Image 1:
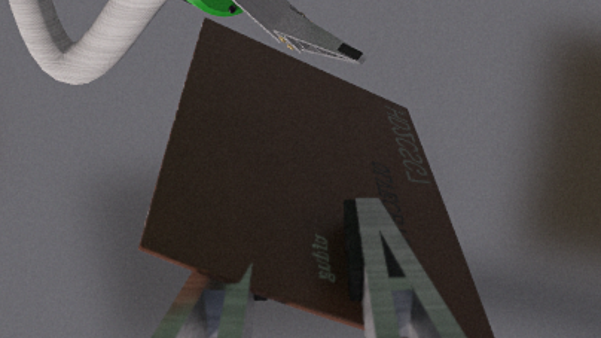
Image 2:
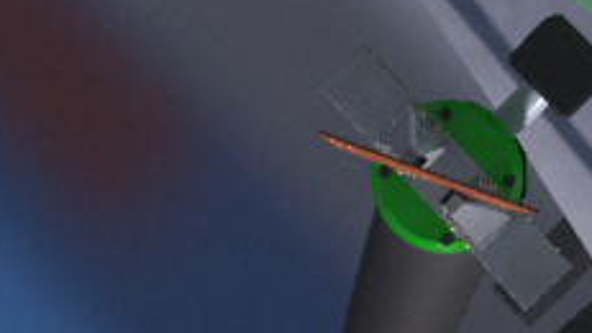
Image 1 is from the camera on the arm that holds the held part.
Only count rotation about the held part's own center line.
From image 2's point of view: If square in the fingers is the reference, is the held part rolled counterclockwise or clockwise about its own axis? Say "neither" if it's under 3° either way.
counterclockwise

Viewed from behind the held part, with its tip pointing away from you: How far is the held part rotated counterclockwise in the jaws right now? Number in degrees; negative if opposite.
-27

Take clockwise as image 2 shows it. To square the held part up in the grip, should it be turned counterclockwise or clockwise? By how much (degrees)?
27° clockwise

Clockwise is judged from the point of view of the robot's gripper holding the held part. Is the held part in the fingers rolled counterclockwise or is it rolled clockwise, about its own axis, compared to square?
clockwise
